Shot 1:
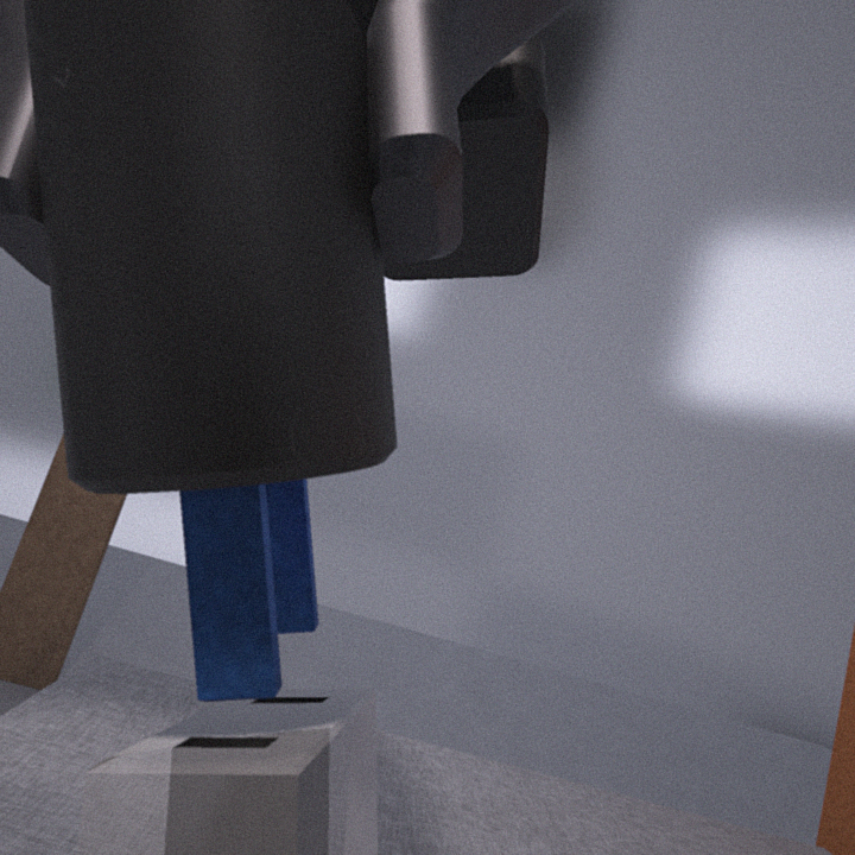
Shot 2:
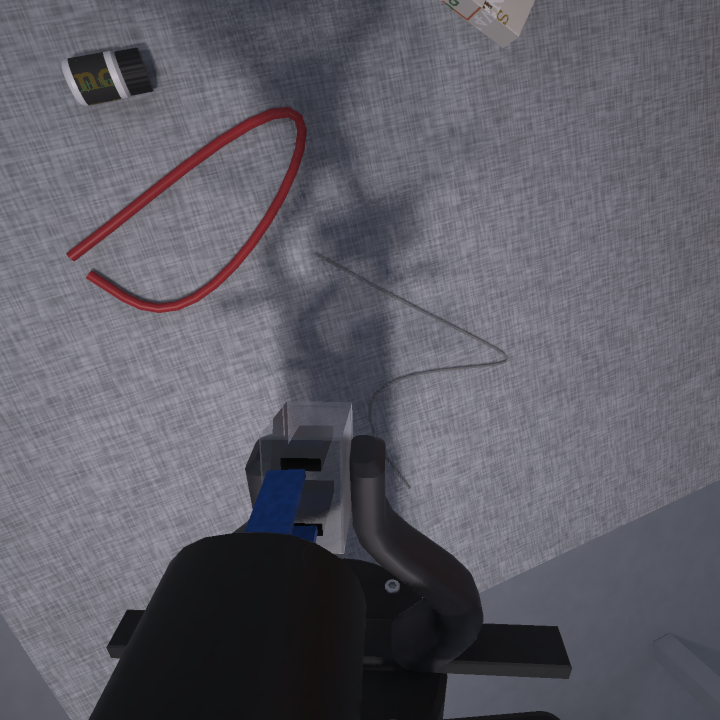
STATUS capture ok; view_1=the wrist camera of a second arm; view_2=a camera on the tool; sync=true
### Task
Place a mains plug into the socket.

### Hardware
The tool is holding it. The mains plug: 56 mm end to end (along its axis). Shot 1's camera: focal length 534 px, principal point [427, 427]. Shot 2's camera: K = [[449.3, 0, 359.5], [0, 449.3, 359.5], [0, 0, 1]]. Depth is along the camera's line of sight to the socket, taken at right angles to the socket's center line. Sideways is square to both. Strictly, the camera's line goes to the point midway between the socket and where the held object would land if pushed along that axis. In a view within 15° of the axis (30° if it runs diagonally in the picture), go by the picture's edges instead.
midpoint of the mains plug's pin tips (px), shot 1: [267, 660]
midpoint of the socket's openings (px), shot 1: [262, 718]
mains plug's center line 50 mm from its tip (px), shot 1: [220, 110]
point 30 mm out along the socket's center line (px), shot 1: [275, 389]
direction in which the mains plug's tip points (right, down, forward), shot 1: [0.08, 1.00, 0.03]
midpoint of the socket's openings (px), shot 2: [301, 497]
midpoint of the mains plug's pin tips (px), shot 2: [293, 500]
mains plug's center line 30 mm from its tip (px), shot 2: [241, 696]
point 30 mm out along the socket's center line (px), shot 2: [252, 623]
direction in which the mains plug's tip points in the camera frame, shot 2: [0.07, -0.45, 0.89]
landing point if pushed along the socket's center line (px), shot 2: [298, 488]
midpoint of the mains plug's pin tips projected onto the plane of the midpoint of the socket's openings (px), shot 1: [265, 713]
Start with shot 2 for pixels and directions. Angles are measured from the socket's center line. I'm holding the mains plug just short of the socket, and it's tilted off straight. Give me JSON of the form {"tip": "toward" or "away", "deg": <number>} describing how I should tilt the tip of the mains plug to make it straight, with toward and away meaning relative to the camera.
{"tip": "away", "deg": 15}
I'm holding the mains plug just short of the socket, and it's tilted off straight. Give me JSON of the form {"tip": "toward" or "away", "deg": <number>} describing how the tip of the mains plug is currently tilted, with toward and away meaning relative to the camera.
{"tip": "toward", "deg": 15}
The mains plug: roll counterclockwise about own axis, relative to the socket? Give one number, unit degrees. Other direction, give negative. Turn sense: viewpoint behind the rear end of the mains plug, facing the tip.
5
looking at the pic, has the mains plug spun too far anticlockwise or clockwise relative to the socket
anticlockwise
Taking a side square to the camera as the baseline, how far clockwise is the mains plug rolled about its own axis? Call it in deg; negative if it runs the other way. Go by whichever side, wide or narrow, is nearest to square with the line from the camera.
-21
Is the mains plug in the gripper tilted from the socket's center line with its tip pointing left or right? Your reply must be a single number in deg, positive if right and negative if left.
-6
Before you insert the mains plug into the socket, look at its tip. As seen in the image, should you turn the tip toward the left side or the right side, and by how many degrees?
The right side, 6 degrees
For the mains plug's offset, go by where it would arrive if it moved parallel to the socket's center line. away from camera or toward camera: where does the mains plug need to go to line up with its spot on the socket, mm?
away from camera, 1.4 mm
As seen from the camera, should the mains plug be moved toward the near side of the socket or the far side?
far
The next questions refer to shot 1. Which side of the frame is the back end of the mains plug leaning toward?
Left
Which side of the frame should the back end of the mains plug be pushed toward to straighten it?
Right
